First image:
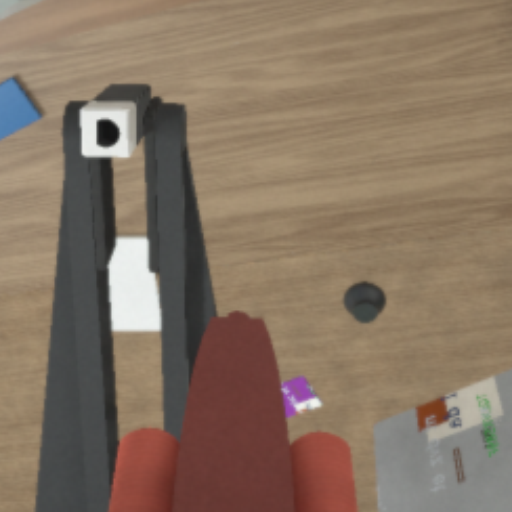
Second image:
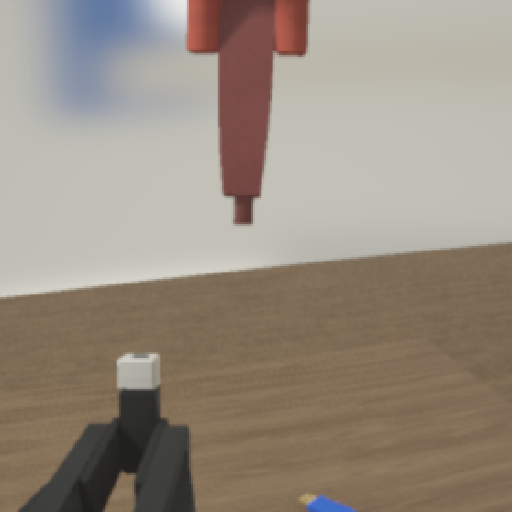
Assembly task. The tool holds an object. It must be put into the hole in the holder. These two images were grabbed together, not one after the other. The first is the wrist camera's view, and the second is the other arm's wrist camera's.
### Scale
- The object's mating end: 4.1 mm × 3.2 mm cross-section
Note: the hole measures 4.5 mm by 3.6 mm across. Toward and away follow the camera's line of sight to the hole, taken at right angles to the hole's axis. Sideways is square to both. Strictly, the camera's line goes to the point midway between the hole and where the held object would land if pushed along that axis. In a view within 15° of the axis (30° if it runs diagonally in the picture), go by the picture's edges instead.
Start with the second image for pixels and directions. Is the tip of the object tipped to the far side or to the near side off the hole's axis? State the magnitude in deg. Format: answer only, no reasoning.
near side, 0.2°
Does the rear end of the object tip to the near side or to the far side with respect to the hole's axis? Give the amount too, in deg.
far side, 0.2°
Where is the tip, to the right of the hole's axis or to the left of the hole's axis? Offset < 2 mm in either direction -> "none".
right
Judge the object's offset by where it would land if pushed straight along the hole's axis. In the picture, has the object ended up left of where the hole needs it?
No
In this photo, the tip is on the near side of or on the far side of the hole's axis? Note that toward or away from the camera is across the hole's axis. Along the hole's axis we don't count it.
near side
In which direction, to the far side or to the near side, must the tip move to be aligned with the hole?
far side
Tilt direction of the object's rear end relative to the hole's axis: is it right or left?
right
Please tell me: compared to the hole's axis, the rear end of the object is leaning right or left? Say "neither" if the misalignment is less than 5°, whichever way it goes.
neither
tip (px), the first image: [236, 325]
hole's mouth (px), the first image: [105, 133]
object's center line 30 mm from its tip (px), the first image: [234, 466]
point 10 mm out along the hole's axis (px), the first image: [91, 148]
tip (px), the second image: [240, 224]
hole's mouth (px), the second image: [139, 356]
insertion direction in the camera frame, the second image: [0.00, 1.00, 0.07]
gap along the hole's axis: 25.4 mm
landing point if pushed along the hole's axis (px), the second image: [241, 372]
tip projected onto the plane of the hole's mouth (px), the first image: [244, 253]
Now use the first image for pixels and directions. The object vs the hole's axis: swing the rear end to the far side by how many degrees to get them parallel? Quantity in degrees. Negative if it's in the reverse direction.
1.1
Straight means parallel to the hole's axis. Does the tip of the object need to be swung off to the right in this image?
Yes.
